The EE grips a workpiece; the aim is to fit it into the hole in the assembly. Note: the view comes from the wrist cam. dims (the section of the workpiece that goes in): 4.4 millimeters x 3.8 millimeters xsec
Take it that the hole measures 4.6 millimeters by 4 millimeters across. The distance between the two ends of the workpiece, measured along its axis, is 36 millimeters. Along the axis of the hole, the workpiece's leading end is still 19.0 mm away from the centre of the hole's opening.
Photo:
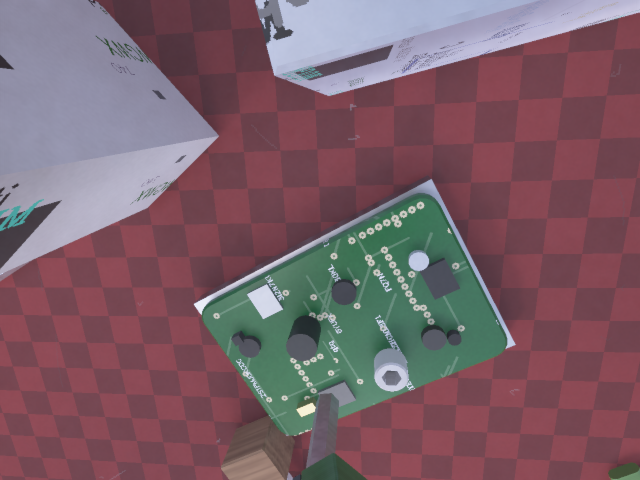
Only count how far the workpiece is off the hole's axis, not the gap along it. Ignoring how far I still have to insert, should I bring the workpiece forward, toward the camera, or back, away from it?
I should bring it back.
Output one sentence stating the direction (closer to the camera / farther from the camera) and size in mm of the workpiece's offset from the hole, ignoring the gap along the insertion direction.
The workpiece is 8.2 mm closer to the camera.
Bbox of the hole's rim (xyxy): [382, 370, 401, 385]
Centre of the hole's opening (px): (391, 378)
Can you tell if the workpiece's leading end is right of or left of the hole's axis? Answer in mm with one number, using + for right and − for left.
-13.1
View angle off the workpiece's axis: 39°
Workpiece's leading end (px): (327, 401)
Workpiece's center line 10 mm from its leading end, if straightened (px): (322, 442)
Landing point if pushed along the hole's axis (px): (334, 345)
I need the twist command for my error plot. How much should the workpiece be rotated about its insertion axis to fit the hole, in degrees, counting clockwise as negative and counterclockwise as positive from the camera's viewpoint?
-10°
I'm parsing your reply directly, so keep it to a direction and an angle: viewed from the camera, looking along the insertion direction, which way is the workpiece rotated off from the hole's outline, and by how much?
counterclockwise 10°
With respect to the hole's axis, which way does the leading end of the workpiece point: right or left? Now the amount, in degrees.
0°
